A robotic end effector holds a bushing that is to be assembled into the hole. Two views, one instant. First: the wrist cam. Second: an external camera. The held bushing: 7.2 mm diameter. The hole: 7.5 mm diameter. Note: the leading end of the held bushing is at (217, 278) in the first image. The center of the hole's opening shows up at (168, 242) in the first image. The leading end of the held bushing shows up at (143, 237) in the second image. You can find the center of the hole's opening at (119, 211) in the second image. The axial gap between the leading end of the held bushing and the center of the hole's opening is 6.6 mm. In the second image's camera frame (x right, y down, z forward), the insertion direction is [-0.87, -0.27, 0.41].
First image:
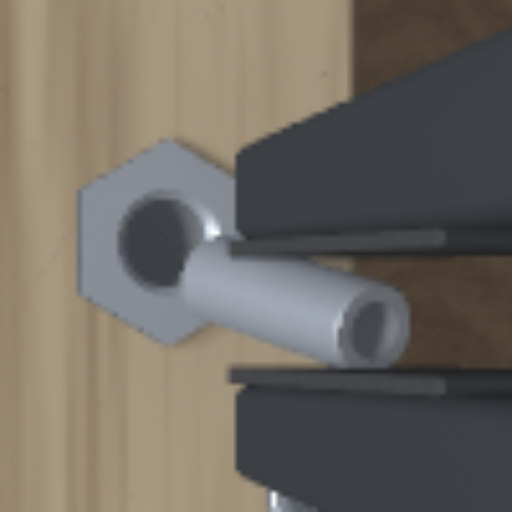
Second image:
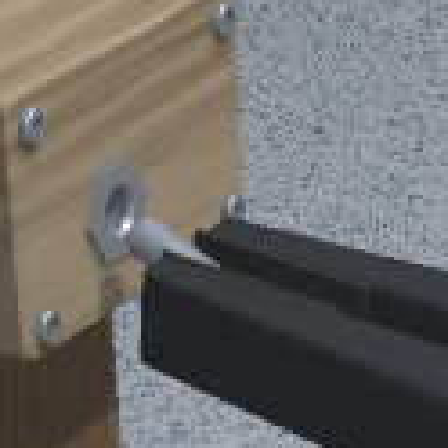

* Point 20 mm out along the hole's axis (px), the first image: (248, 235)
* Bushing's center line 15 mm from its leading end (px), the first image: (331, 315)
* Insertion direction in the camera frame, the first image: [-0.20, 0.00, 0.98]
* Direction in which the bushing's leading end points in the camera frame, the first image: [-0.47, -0.21, 0.86]
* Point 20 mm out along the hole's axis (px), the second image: (222, 233)
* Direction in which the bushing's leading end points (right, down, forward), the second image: [-0.72, -0.59, 0.37]
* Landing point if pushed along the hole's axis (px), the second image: (110, 229)
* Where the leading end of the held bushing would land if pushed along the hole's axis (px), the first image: (192, 279)
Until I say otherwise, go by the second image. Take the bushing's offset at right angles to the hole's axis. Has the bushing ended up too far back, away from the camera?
No
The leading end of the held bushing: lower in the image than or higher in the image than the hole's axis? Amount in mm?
3.2 mm lower
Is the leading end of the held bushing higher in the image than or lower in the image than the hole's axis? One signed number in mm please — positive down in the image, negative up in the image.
+3.2
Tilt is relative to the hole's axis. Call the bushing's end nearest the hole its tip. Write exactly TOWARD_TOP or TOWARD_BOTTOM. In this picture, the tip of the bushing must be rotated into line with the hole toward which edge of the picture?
TOWARD_BOTTOM
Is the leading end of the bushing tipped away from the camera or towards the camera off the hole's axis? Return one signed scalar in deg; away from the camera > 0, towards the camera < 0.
+3
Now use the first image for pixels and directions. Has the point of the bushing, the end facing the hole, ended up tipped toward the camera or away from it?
Toward the camera
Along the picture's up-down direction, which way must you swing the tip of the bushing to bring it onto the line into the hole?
Downward
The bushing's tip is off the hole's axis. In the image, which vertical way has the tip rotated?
Up
